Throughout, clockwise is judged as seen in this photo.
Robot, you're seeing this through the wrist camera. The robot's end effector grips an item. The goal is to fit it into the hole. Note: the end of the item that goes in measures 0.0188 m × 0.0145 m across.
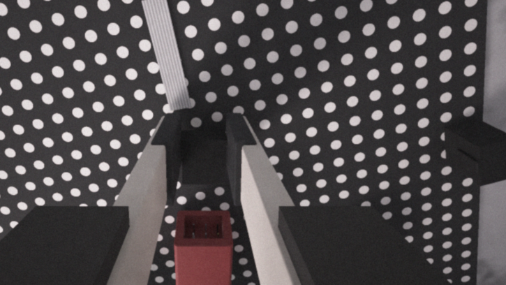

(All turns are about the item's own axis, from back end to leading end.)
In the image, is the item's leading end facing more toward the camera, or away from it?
Away
